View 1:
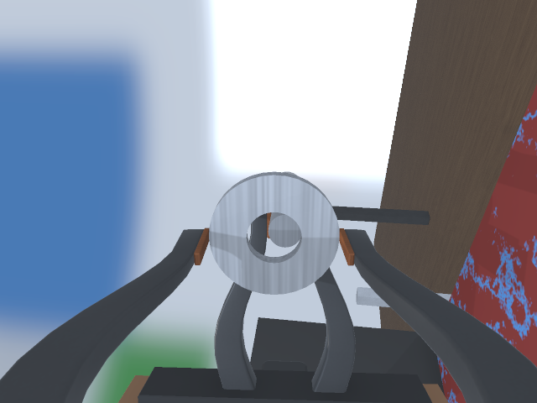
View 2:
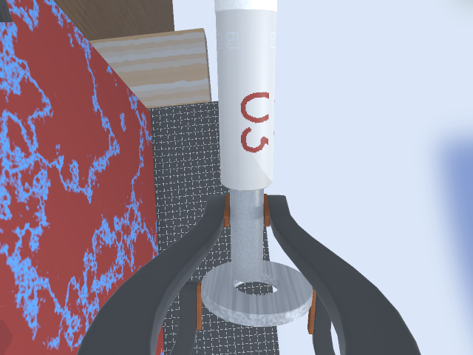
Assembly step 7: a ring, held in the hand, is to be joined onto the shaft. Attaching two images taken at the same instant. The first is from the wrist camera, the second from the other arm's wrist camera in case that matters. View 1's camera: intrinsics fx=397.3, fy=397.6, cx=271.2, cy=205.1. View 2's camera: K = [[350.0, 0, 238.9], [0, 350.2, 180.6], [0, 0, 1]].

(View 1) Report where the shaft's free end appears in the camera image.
(285, 231)
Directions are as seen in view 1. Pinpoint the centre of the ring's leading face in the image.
(274, 232)
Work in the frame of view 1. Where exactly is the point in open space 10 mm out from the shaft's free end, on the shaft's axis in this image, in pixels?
(284, 239)
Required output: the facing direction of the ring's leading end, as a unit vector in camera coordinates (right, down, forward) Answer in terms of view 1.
[0.01, -0.34, 0.94]
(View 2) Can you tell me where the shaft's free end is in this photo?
(247, 272)
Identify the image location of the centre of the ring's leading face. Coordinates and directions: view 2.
(256, 282)
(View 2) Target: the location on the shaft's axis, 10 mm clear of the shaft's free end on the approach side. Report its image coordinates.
(247, 293)
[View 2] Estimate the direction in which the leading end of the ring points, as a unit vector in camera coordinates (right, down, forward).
[0.03, -0.98, -0.21]
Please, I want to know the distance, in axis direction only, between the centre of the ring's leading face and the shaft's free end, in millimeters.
5 mm
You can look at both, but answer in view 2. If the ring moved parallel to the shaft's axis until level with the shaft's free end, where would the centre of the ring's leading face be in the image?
(256, 271)
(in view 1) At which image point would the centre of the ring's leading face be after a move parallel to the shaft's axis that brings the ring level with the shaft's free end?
(274, 228)
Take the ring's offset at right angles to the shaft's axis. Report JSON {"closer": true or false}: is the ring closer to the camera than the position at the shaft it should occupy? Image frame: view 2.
{"closer": false}
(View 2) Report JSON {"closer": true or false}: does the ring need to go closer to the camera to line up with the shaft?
{"closer": true}
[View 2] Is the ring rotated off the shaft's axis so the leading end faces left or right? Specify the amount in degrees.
right, 2°
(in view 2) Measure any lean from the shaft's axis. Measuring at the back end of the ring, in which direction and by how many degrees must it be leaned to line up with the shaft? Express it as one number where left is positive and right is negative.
-2°
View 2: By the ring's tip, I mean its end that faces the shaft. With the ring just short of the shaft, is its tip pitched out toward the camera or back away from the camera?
Back away from the camera
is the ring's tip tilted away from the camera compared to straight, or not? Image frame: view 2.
yes
